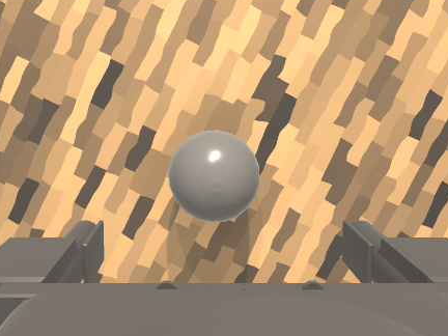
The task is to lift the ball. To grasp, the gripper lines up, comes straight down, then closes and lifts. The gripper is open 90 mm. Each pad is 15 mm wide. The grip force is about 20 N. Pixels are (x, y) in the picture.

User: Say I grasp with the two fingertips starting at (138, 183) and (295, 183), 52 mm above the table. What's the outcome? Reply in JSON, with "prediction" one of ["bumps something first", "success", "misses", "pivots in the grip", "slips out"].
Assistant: {"prediction": "slips out"}
